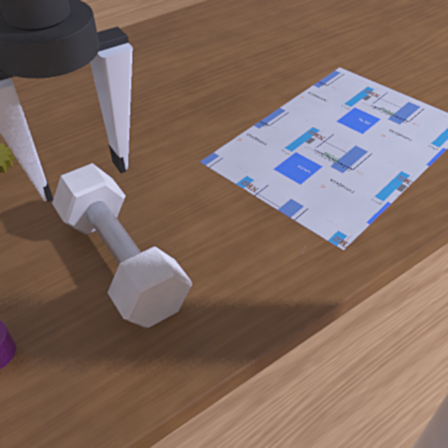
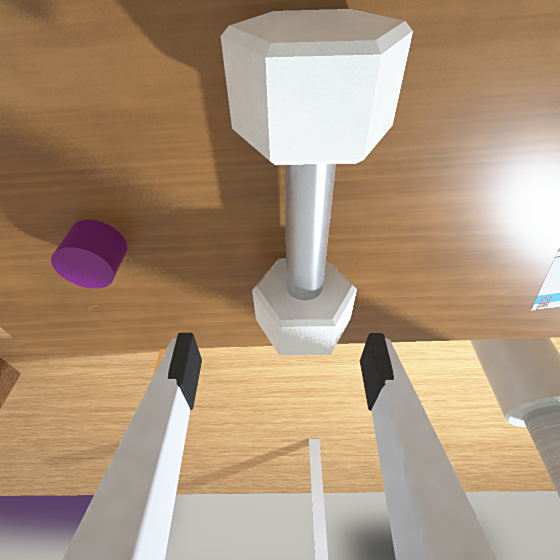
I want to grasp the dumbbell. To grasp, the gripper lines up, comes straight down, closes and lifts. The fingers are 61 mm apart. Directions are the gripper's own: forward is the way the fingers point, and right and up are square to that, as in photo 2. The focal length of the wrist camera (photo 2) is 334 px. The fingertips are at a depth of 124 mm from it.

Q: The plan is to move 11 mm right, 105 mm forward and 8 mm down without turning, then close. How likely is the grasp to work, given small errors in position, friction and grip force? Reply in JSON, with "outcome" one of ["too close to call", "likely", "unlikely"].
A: {"outcome": "likely"}

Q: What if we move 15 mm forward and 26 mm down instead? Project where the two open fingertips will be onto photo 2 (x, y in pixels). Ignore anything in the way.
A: [214, 349] and [347, 349]

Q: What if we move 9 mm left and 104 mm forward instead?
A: [214, 192] and [319, 192]

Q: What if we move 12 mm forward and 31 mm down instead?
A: [215, 360] and [346, 360]

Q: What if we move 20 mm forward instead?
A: [206, 304] and [355, 304]

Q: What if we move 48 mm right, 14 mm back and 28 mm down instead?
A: [324, 413] and [476, 414]

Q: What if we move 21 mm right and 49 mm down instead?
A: [260, 402] and [388, 403]

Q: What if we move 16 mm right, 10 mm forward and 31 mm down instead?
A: [248, 365] and [382, 365]
